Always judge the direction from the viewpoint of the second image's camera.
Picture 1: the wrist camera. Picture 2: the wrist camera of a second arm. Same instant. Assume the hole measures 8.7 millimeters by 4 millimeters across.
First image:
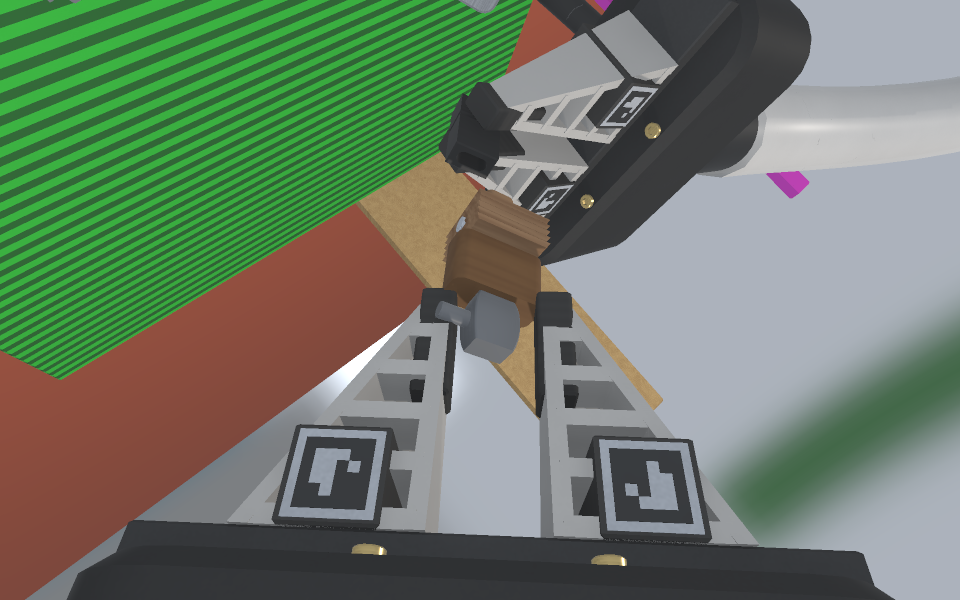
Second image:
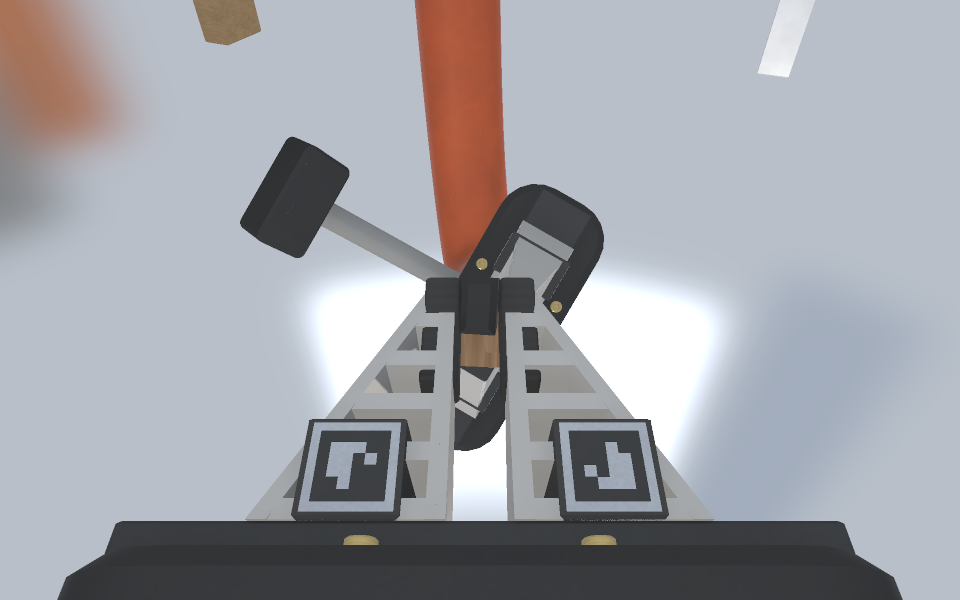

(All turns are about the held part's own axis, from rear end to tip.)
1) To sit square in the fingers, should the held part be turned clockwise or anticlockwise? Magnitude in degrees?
28 deg clockwise
